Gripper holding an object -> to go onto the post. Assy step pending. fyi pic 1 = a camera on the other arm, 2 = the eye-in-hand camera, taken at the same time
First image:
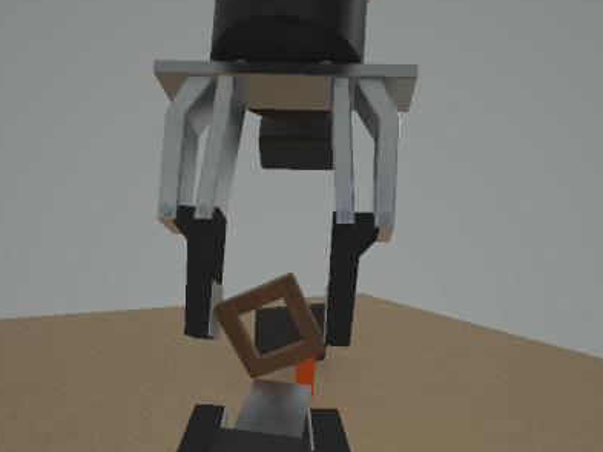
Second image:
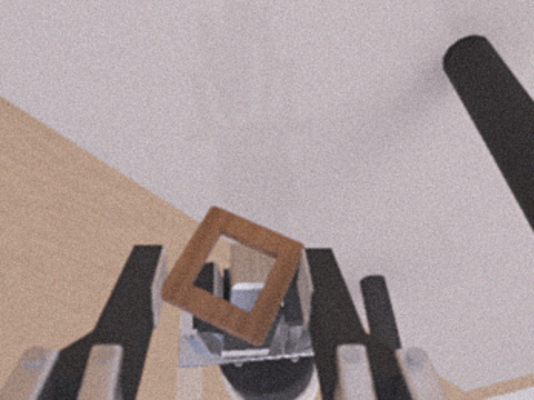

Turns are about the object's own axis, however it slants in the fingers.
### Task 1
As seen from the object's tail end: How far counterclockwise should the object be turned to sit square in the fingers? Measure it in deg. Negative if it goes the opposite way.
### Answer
25
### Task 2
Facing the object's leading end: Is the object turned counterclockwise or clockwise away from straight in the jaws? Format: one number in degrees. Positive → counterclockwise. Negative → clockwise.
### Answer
25
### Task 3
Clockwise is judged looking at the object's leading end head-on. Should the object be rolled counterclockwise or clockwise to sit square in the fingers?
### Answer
Clockwise
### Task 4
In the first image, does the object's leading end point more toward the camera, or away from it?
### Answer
Toward
